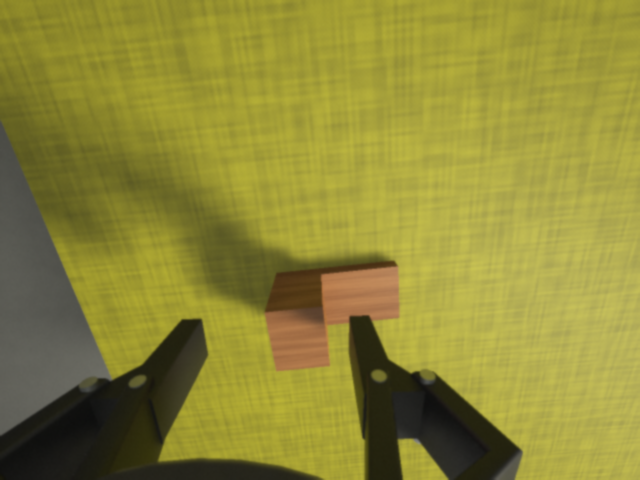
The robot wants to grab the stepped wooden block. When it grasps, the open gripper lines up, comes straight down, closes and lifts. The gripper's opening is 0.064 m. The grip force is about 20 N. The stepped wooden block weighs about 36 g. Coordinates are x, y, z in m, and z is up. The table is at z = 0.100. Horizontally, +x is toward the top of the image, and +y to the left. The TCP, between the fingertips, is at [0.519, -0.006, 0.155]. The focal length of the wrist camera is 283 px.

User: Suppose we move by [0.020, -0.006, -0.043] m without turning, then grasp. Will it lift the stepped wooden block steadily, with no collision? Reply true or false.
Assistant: false

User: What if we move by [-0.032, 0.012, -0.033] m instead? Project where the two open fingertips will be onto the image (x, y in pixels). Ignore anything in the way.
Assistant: [213, 346] and [321, 344]

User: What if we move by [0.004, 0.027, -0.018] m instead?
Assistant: [163, 308] and [290, 305]

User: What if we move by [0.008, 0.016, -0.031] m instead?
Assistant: [194, 287] and [313, 285]

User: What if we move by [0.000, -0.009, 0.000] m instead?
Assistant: [225, 337] and [368, 334]

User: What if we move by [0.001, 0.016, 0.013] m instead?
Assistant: [153, 357] and [312, 354]

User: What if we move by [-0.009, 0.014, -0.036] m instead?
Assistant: [206, 310] and [317, 308]

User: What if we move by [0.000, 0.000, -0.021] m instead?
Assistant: [220, 311] and [344, 308]

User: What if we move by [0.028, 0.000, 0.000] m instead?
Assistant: [196, 281] and [350, 278]
